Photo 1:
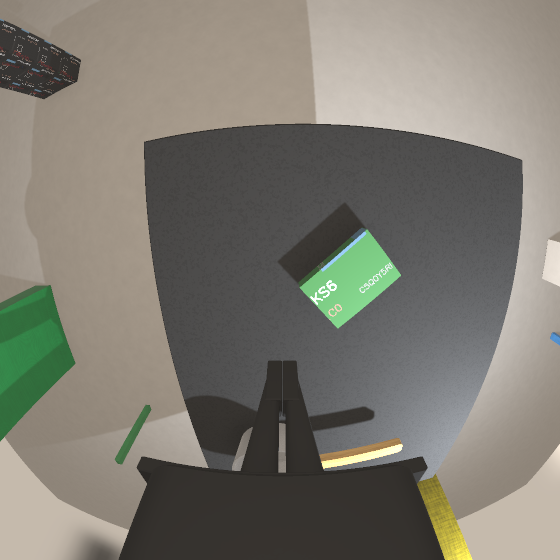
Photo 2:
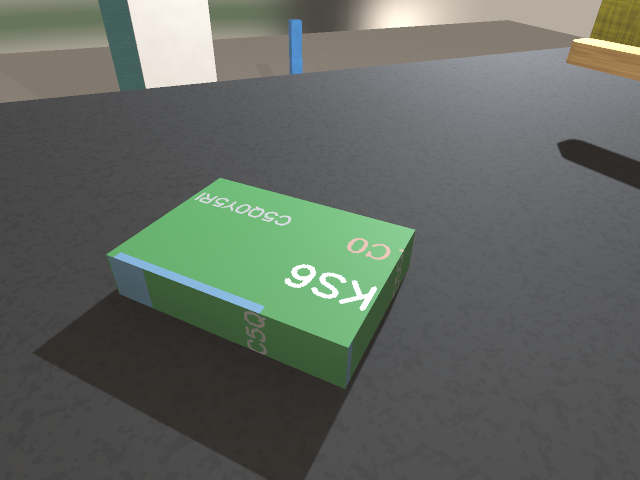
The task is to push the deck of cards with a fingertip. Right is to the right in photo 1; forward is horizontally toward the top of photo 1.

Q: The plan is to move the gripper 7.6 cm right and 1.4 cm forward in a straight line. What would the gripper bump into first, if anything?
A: Nothing
